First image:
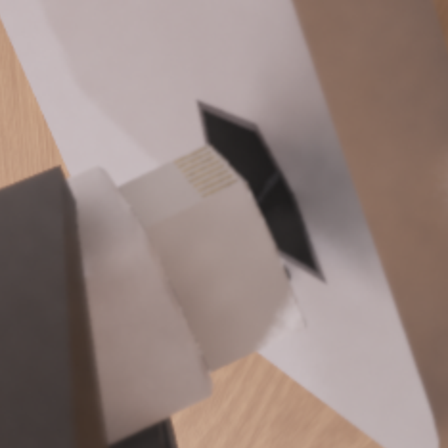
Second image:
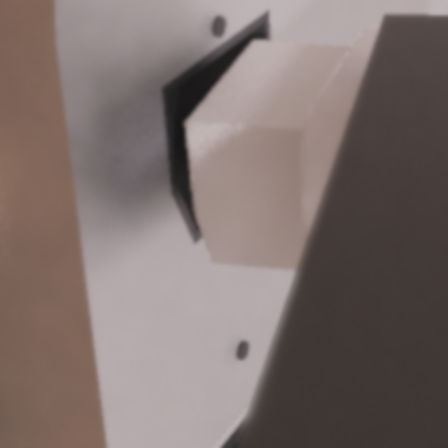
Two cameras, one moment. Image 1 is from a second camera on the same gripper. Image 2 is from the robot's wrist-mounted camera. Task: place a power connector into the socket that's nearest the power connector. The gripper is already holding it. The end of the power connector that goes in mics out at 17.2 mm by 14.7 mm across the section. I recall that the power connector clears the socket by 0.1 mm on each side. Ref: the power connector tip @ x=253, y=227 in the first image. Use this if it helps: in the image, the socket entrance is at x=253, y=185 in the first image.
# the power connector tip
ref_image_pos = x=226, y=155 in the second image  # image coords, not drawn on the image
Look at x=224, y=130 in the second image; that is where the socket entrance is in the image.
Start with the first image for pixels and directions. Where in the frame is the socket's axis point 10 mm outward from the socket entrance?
x=167, y=232
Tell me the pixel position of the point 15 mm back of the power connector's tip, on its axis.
x=110, y=295
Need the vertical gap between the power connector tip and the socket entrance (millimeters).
4 mm
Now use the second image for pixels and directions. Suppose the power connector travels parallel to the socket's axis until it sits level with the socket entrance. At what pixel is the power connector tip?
x=189, y=148
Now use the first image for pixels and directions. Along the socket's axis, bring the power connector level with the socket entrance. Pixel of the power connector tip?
x=285, y=209
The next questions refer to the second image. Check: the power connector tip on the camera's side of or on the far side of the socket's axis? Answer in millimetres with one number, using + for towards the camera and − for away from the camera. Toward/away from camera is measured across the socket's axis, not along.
6
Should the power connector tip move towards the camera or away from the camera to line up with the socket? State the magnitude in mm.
Away, 6 mm
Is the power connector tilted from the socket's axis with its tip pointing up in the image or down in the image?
Down
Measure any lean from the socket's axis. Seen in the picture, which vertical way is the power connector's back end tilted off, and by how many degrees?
Up, 6°
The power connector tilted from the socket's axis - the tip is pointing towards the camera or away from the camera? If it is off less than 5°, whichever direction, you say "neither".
Towards
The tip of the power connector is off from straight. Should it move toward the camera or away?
away
